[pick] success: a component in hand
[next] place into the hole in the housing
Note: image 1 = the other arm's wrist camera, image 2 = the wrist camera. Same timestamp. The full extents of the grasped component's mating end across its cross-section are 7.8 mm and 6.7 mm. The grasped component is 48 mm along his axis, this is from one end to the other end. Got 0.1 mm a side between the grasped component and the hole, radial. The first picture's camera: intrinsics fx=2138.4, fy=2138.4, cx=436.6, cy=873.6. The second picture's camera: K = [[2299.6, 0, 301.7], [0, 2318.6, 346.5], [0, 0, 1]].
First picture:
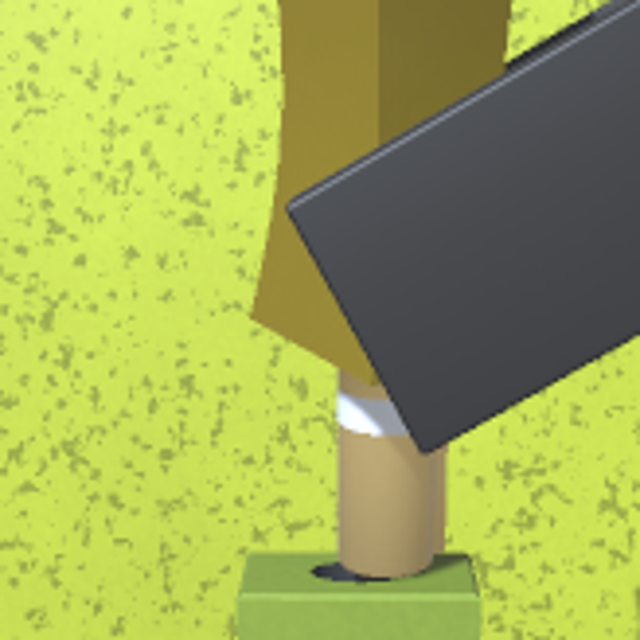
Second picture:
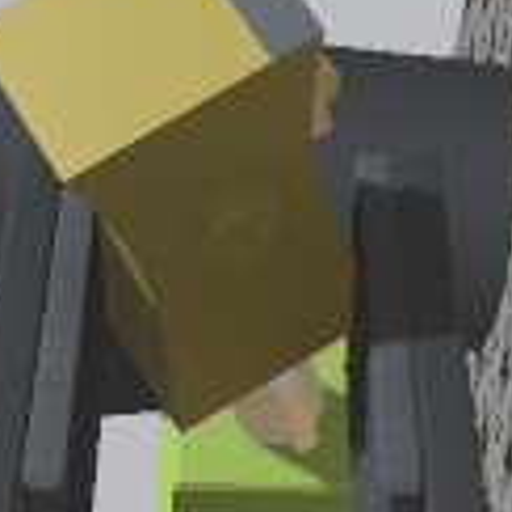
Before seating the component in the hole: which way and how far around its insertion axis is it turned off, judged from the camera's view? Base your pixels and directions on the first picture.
counterclockwise 30°
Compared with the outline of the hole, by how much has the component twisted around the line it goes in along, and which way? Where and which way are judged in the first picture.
Anticlockwise, 30°.
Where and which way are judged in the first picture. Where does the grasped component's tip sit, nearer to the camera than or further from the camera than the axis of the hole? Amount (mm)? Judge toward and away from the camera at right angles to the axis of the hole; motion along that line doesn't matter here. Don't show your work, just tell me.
Further, 1 mm
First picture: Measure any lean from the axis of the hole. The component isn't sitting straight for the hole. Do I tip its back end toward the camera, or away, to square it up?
Away
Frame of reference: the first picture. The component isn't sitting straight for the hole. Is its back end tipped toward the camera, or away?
Toward
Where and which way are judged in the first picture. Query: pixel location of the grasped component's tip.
(385, 559)
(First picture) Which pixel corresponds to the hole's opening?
(359, 571)
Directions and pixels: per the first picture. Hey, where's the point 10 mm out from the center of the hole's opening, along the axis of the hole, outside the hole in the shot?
(359, 427)
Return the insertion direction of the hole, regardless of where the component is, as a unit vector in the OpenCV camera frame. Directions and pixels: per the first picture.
[-0.01, 0.94, 0.35]
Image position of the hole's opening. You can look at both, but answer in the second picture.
(271, 386)
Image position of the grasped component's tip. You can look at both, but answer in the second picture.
(279, 404)
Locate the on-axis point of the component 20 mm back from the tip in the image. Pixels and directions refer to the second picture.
(231, 272)
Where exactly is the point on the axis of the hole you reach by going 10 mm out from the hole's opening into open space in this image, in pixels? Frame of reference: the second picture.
(275, 322)
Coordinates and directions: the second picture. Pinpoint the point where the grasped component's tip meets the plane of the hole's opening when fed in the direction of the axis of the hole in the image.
(279, 408)
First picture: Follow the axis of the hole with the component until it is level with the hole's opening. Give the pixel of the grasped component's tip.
(385, 570)
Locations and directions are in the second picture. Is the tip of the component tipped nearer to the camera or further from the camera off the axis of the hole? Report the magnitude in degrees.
Further, 1°
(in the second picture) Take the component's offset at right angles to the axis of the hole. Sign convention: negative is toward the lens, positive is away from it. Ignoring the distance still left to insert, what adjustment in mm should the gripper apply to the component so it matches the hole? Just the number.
2
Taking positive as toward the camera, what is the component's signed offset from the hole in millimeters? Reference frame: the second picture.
+2 mm
